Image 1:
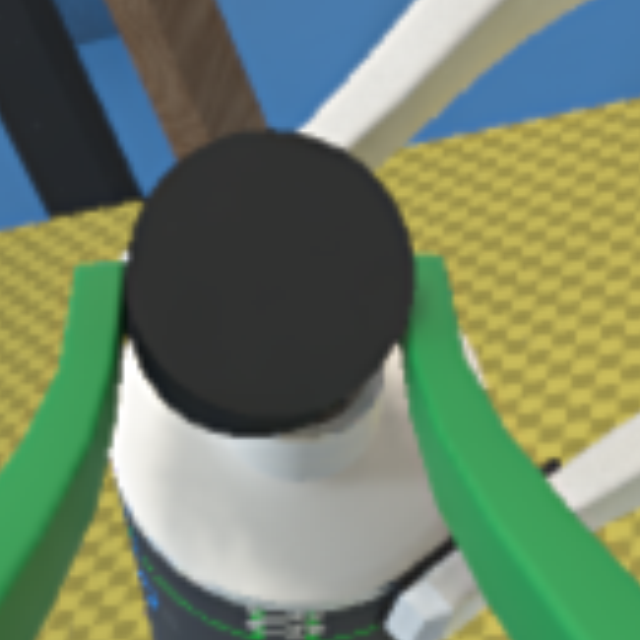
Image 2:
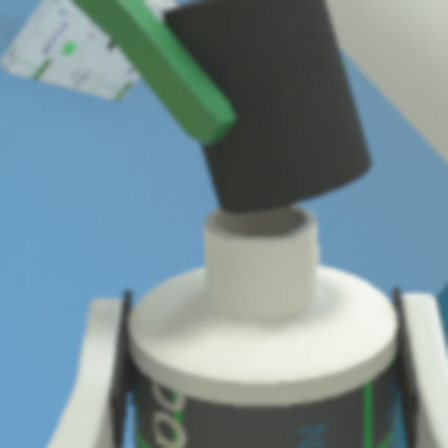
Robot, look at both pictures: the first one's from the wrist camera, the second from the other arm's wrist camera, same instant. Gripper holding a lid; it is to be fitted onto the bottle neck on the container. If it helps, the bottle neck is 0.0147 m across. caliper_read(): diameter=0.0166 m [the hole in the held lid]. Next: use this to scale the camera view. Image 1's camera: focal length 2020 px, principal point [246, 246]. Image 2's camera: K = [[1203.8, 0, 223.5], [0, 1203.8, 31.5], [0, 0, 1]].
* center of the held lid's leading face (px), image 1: [250, 315]
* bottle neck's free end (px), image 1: [299, 361]
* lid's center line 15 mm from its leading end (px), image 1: [261, 292]
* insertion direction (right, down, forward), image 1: [0.02, 0.43, 0.90]
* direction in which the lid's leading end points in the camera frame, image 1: [-0.05, 0.15, 0.99]
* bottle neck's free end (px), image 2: [260, 219]
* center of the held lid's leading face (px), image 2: [296, 186]
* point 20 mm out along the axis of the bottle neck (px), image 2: [257, 69]
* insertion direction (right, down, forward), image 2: [0.02, 0.98, 0.21]
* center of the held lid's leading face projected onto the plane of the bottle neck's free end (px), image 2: [296, 214]
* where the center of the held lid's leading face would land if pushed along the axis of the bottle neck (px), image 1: [250, 333]

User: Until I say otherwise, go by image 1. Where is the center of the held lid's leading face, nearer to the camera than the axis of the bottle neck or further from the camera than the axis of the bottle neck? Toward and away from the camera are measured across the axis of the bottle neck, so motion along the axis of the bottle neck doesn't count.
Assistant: further

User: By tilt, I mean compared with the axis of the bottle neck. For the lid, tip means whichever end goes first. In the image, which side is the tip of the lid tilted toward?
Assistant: Left

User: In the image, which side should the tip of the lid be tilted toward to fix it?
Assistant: Right

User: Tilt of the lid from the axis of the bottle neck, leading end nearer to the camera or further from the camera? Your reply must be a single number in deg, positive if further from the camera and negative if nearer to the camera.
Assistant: +16.6

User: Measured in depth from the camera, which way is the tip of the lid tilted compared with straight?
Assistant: Away from the camera

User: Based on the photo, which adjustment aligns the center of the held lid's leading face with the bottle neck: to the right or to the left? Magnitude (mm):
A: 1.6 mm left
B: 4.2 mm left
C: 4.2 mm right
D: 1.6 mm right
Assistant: C
